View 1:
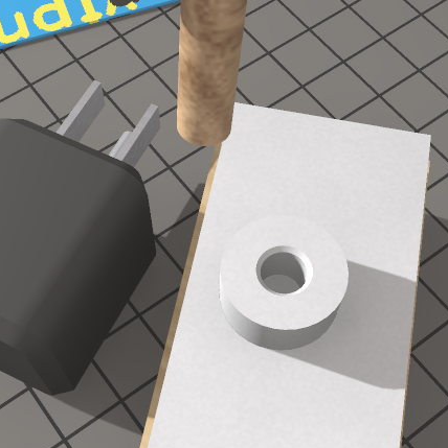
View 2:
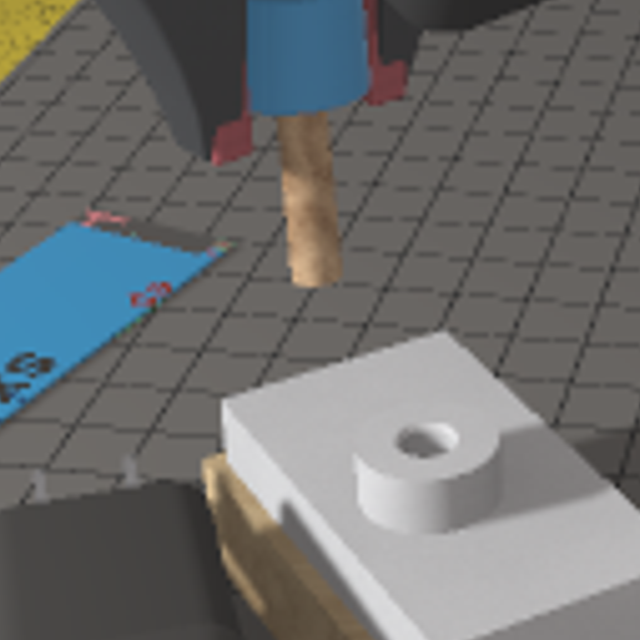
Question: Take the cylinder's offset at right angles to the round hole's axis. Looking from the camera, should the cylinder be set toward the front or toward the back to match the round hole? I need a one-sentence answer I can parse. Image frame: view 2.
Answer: It should be set toward the back.
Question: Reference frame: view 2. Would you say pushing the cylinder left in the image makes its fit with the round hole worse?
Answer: Yes
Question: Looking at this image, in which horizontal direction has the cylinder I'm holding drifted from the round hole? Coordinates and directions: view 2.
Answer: To the left.
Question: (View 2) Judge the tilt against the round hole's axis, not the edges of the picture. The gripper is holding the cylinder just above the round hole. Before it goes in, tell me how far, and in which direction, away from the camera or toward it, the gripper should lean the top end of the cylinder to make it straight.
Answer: 8 degrees, toward the camera
